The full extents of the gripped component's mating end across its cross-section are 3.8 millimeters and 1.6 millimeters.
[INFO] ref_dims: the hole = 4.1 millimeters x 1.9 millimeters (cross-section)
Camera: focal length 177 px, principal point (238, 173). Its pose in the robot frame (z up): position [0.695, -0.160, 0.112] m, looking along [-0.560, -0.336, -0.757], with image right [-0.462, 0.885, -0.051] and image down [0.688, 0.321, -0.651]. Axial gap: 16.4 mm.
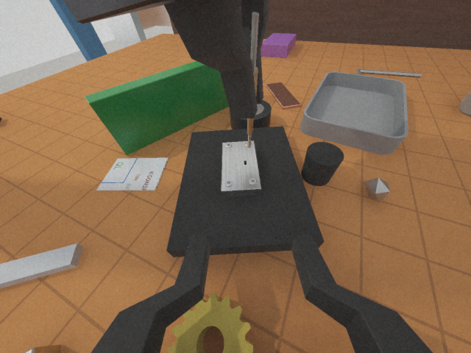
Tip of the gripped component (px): (249, 145)
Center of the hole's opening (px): (245, 162)
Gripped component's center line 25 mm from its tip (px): (250, 113)
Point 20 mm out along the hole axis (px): (244, 142)
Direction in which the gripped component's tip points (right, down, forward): [0.01, 0.65, 0.76]
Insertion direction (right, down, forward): [0.05, 0.65, 0.76]
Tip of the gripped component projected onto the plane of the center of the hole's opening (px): (249, 162)
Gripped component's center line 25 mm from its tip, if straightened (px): (248, 113)
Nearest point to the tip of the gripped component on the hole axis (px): (244, 146)
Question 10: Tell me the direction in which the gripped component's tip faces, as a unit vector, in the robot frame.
[0.02, -0.04, -1.00]
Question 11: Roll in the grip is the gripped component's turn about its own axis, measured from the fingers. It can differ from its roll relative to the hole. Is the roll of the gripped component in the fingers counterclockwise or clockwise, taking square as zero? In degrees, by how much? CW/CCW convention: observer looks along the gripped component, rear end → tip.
Can't tell exactly from this view: probably between 6° counterclockwise and 71° counterclockwise. I'd look again from closer, or from another side.
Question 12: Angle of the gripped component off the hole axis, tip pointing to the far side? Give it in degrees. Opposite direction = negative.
0
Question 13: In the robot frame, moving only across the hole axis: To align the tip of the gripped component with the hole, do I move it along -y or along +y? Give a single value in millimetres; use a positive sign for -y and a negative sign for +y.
3
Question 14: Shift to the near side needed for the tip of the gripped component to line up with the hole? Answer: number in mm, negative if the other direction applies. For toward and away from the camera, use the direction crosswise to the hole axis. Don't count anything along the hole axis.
0
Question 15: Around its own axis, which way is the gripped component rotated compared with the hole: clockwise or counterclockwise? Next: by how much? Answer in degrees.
Can't tell exactly from this view: probably between 33° clockwise and 32° counterclockwise. A closer look or another angle would help.
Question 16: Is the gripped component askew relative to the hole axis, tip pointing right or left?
Left
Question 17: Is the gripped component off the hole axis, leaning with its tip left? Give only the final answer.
Yes
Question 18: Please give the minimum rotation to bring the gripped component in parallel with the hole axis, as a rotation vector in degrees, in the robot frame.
[2, 1, 0]
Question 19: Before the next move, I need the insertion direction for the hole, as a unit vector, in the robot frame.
[0.00, 0.00, -1.00]
